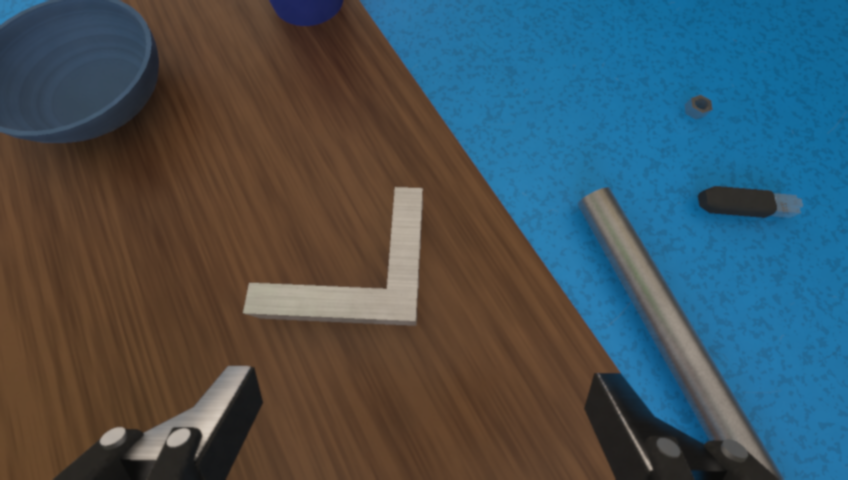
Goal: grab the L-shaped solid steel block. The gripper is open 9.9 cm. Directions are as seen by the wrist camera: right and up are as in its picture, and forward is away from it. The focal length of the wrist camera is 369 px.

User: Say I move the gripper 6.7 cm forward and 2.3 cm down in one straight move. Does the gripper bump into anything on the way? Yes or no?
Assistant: No

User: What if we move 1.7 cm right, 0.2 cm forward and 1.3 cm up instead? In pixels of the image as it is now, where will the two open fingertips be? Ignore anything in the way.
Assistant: [317, 339] and [641, 345]

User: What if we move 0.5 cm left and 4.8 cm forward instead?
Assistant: [296, 341] and [527, 345]

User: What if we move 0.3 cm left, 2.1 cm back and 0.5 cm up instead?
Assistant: [211, 396] and [615, 404]
